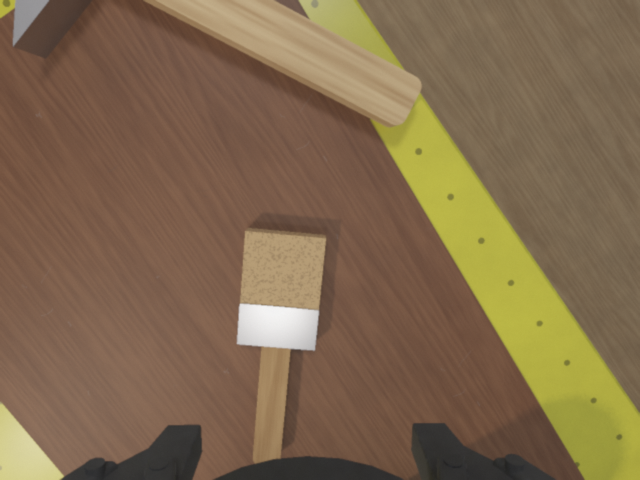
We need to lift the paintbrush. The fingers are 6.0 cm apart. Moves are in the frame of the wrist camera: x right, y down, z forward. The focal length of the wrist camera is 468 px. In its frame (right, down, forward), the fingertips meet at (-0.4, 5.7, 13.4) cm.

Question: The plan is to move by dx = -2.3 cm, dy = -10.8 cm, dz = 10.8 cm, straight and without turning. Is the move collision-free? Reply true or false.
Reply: true

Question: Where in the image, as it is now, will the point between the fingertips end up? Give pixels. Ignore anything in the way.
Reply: (268, 140)
